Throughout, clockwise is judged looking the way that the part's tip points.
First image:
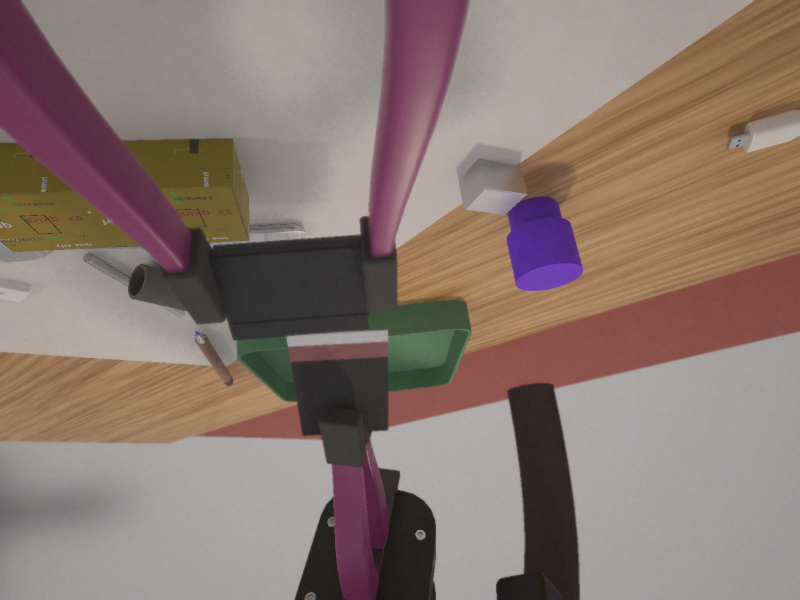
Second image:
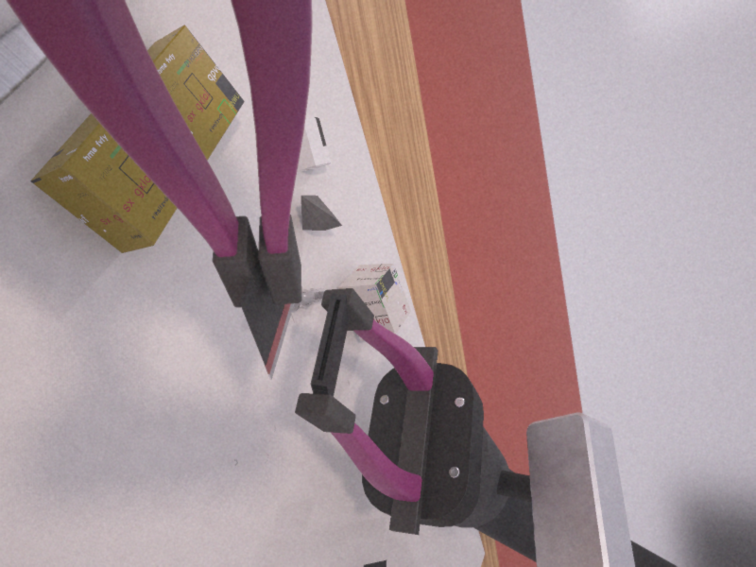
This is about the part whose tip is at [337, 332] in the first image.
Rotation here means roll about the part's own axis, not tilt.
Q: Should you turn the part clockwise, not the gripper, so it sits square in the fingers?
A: no
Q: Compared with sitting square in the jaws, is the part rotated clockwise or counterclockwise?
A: clockwise
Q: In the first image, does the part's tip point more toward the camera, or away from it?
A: toward
